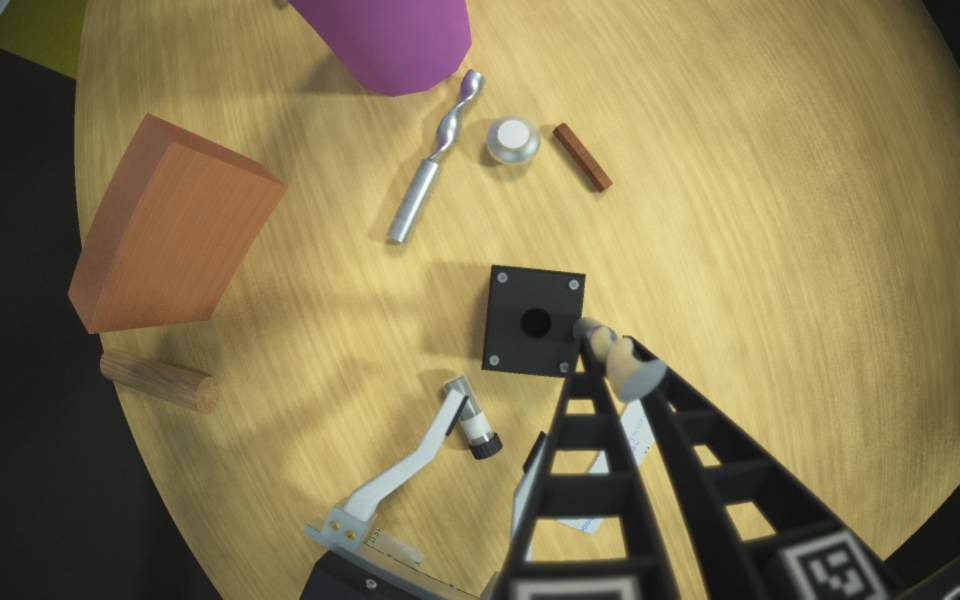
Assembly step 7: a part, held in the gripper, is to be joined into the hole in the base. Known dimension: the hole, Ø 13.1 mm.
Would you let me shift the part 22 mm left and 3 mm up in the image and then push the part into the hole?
No. Tilt the part's back end 3° right, pivoting on its leading end. Then make that move, and guide it straight in.
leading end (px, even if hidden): (586, 330)
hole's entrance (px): (536, 323)
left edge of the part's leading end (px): (575, 330)
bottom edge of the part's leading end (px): (585, 341)
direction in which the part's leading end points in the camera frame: [0.14, -0.03, 0.99]
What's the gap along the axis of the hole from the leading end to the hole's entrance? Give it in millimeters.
Hard to tell from nearly end-on: about 0 to 4 mm. A look from the side would settle it.
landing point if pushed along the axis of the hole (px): (585, 330)
